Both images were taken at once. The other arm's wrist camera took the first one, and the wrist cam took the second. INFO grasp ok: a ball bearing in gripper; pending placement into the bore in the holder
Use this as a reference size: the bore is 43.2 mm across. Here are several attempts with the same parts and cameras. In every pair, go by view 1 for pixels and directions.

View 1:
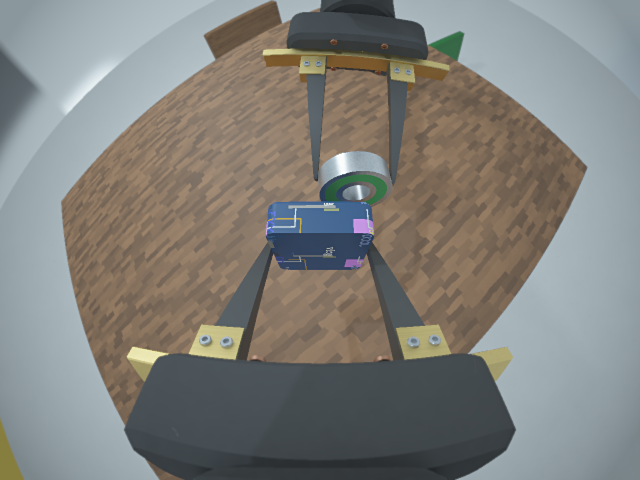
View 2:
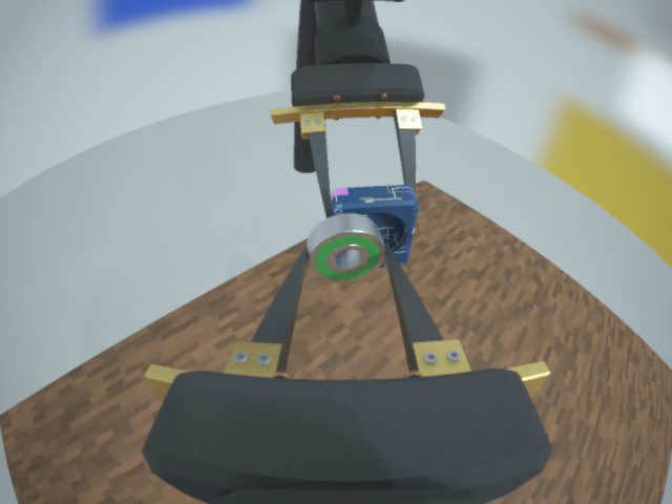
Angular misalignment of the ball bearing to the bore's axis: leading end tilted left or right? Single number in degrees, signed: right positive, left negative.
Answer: +4.2
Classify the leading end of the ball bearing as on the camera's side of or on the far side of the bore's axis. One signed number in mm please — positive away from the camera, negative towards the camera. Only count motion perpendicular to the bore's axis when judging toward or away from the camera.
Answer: -11.7
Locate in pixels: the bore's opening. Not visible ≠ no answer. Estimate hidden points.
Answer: (320, 224)
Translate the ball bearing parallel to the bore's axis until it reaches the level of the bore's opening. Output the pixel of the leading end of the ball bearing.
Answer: (357, 214)
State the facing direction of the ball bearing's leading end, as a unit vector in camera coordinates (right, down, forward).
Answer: [0.07, 0.92, -0.38]

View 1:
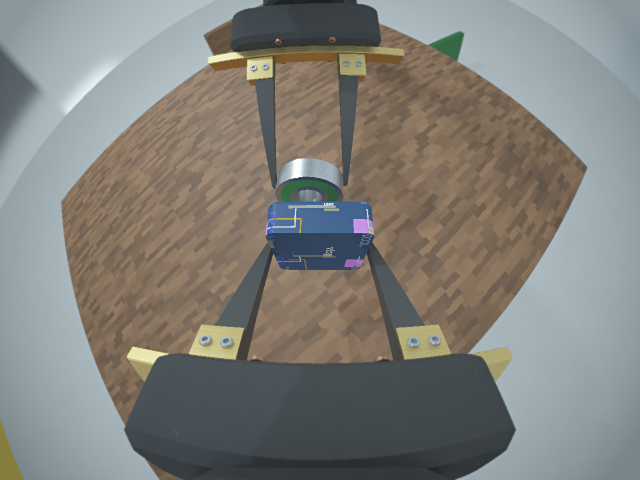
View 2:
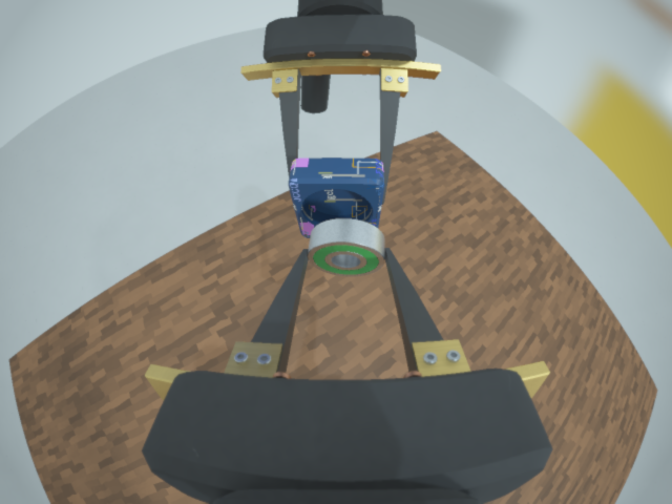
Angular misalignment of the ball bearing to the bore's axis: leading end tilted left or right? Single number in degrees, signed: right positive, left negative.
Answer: -2.4
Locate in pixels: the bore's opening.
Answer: (320, 224)
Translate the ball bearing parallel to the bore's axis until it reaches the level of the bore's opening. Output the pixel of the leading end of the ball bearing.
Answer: (308, 224)
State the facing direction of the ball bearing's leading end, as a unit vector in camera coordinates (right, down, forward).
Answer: [-0.04, 0.92, -0.39]

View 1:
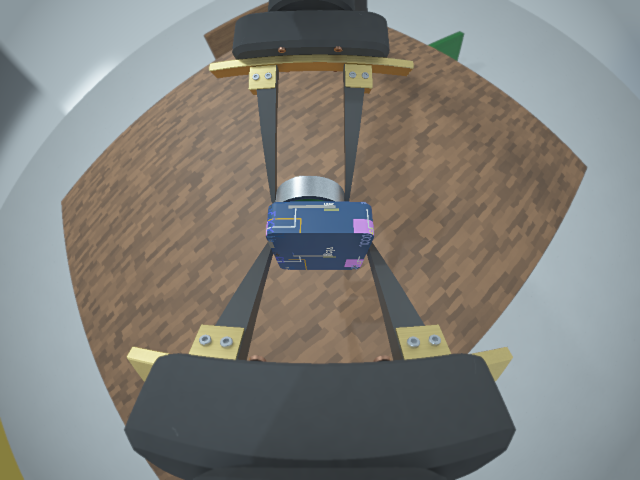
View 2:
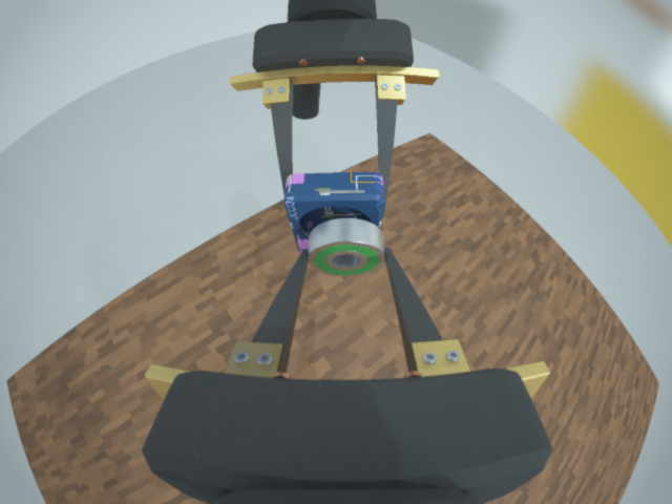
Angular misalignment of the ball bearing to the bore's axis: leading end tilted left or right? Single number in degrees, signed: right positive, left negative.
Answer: 0.0
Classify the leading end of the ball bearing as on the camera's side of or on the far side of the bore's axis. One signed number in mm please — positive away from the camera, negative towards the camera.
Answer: +0.6
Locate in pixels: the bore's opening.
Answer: (320, 224)
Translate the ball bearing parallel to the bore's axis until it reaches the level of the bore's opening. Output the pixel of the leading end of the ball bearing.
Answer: (309, 224)
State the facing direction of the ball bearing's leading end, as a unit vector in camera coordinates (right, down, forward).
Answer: [0.00, 0.92, -0.38]
